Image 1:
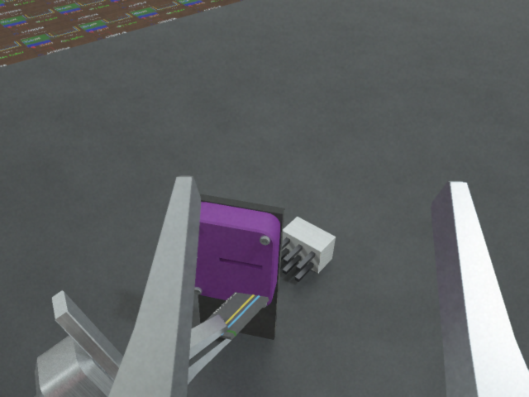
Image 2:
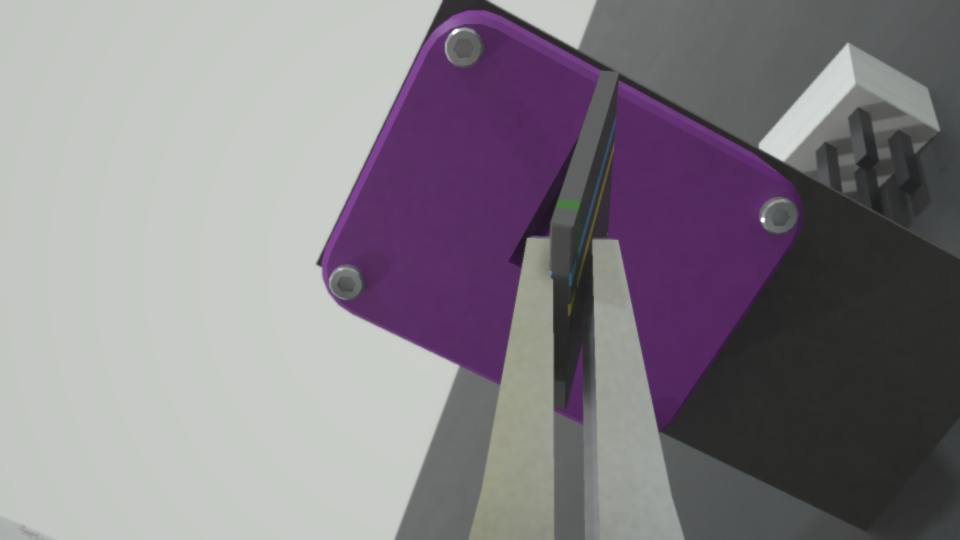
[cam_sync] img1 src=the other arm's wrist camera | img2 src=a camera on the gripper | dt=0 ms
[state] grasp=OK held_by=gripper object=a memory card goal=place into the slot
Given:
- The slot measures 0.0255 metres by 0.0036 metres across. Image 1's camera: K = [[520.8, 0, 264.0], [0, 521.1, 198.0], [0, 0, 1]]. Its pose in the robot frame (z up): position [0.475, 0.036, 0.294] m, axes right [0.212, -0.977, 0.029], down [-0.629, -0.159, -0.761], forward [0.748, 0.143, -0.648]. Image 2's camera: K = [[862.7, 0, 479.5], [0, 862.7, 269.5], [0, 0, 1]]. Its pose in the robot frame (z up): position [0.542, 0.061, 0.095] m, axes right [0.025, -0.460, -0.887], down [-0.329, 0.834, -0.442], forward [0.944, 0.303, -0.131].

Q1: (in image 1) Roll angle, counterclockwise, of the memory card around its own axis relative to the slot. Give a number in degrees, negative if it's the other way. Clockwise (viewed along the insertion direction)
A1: 27
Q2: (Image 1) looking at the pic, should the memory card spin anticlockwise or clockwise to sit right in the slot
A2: clockwise
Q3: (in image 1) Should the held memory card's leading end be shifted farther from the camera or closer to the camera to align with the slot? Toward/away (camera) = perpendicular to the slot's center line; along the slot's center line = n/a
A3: farther
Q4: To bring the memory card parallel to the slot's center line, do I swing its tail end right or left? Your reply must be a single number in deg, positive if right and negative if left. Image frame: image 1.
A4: 23
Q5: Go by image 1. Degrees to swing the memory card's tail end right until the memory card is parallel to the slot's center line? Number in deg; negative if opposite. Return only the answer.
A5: 23
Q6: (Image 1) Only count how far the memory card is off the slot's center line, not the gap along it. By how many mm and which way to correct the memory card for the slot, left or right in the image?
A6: 11.3 mm left
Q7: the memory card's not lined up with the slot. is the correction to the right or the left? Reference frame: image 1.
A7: to the left
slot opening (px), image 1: (240, 263)
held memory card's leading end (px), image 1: (251, 295)
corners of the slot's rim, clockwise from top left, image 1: (219, 257), (262, 265), (262, 270), (219, 261)
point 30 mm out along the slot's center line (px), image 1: (226, 304)
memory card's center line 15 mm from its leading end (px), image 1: (234, 313)
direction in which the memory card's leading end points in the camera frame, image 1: [0.58, -0.47, 0.66]
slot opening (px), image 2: (556, 197)
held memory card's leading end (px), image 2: (605, 158)
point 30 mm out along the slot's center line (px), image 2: (570, 261)
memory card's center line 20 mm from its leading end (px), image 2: (578, 252)
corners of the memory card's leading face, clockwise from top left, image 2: (601, 69), (619, 71), (608, 236), (592, 234)
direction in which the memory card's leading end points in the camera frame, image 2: [0.25, -0.61, 0.75]
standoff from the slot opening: 21.9 mm
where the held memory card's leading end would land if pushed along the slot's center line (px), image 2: (589, 127)
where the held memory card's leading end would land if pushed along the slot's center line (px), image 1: (260, 266)
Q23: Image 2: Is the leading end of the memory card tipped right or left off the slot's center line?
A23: right
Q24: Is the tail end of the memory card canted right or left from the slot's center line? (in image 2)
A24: left
